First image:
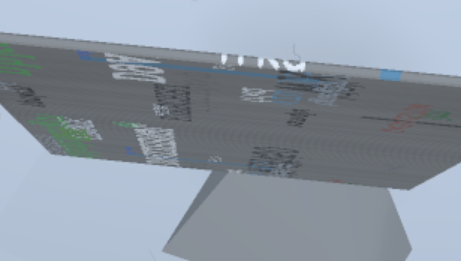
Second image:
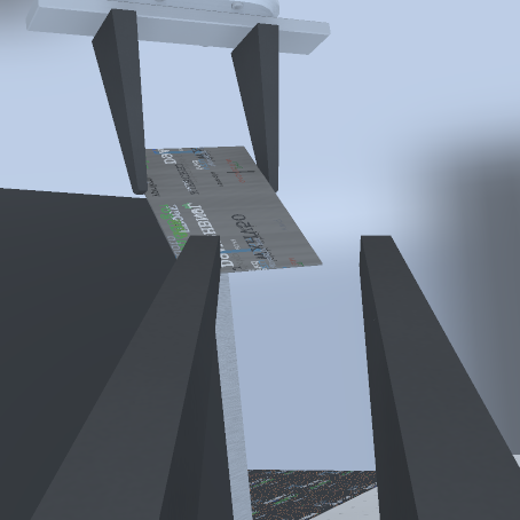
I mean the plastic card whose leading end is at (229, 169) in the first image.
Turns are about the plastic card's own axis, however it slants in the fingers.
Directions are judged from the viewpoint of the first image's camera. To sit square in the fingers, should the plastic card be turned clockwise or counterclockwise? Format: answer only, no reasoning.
Counterclockwise

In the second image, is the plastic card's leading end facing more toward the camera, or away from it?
Toward

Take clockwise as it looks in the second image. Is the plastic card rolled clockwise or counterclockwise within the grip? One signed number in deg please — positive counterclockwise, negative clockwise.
5

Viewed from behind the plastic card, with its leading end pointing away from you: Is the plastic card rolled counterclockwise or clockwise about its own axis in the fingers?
Clockwise
